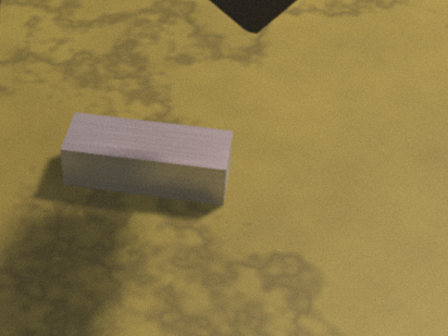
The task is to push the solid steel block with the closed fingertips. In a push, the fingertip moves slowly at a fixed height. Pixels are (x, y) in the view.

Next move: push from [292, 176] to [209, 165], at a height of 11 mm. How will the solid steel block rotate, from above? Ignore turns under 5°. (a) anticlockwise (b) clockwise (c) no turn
c

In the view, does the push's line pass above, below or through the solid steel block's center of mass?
Through it

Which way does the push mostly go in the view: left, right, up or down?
left
